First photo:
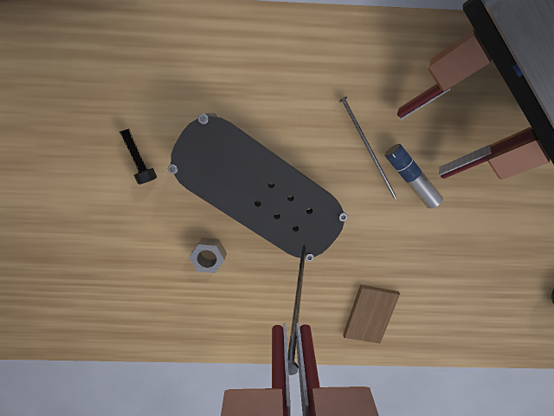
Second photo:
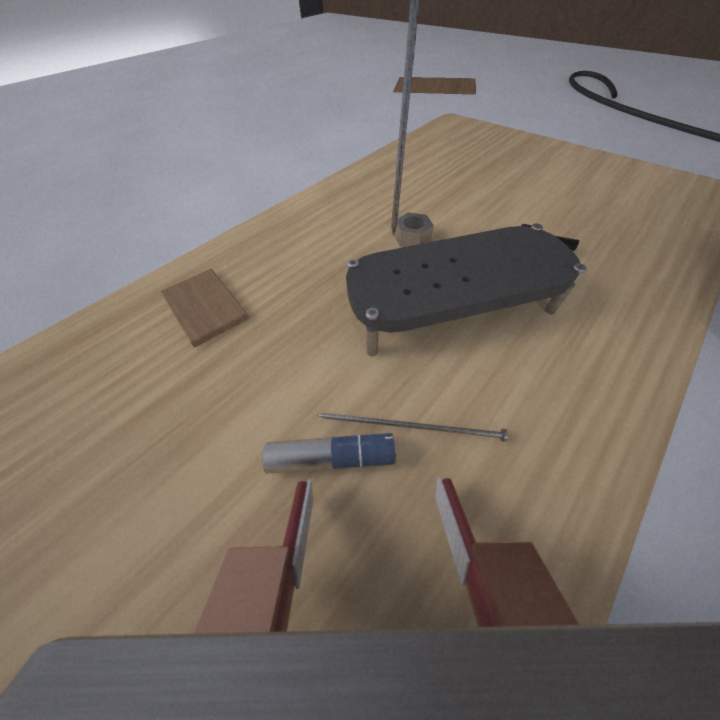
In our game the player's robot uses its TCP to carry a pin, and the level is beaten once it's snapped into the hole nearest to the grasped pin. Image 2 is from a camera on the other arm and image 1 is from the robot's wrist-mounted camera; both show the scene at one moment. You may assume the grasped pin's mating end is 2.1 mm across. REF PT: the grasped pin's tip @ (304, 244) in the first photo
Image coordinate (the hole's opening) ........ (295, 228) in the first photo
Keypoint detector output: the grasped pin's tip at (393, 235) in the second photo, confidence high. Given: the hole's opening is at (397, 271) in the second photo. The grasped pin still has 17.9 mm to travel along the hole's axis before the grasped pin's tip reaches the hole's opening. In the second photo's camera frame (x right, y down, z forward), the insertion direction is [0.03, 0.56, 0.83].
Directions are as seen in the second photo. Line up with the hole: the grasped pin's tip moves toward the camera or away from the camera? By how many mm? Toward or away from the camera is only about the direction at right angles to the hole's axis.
Away, 2.0 mm

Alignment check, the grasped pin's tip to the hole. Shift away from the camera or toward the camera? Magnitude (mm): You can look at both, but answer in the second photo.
Away, 2.0 mm

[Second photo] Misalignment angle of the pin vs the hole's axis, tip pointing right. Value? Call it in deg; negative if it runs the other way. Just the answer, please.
-1

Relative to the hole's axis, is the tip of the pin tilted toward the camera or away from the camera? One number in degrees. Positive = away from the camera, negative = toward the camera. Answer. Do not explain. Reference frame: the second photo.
-10

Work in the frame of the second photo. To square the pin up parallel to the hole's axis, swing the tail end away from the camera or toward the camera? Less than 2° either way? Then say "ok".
Toward
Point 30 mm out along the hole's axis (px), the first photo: (300, 254)
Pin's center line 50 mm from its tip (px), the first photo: (295, 318)
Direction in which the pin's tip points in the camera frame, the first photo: [0.14, -0.39, 0.91]
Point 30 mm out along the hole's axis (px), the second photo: (403, 200)
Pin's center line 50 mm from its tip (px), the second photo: (411, 37)
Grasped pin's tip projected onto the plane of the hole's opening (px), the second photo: (390, 274)
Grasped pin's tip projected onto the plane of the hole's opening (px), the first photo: (301, 230)

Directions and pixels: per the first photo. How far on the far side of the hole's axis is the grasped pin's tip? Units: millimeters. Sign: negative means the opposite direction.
1.8

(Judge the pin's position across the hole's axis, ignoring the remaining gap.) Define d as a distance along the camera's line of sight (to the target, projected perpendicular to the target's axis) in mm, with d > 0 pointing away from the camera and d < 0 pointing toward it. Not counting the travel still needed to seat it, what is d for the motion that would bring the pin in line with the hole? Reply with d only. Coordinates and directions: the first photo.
-1.8

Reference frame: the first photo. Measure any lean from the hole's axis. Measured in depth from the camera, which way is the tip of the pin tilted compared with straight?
Toward the camera
